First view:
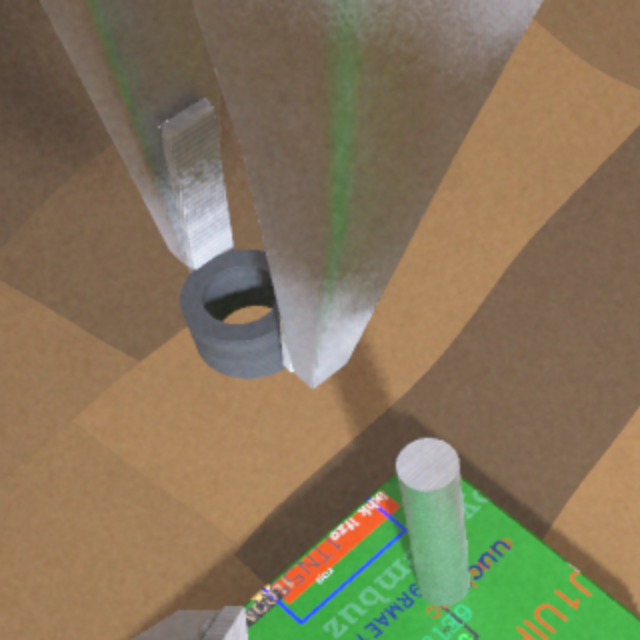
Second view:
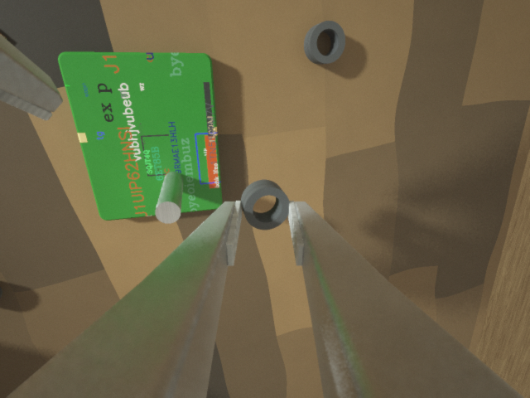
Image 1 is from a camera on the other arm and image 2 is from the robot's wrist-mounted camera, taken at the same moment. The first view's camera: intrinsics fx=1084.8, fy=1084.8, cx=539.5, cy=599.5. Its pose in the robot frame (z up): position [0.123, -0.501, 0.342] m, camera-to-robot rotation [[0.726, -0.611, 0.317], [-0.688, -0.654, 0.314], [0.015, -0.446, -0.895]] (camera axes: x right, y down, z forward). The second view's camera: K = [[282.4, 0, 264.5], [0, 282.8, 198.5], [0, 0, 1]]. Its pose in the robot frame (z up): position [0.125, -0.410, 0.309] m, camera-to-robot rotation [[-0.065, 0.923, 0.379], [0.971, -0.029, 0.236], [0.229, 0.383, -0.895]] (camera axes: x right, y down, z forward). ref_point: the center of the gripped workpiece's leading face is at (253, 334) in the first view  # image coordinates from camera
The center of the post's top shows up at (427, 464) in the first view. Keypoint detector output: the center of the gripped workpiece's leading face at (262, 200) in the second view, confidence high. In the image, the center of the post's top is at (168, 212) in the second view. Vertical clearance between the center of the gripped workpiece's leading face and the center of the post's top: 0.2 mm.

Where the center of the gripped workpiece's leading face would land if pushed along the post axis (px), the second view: (262, 200)
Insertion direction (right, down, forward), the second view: [-0.23, -0.38, 0.89]
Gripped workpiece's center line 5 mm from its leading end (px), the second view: (265, 204)
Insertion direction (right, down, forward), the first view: [-0.02, 0.45, 0.90]
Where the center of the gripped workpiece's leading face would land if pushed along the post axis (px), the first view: (253, 334)
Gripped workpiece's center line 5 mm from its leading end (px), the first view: (246, 313)
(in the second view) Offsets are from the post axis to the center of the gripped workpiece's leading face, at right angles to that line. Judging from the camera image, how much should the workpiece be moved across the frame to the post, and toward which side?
39 mm toward the left
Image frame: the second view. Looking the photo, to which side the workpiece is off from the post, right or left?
Right
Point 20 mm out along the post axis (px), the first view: (416, 384)
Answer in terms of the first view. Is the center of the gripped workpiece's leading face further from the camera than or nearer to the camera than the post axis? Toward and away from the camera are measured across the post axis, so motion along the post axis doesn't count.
Further
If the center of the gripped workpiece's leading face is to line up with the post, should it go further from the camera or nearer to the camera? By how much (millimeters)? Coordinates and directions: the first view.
Nearer, 33 mm
